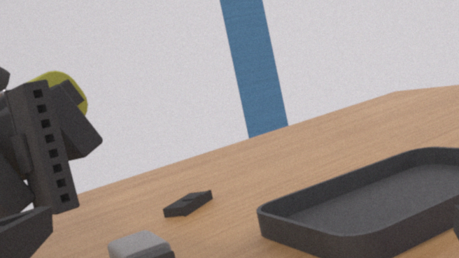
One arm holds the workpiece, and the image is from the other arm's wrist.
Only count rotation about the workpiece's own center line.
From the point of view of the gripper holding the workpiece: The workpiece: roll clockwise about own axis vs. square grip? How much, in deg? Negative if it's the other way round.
-24
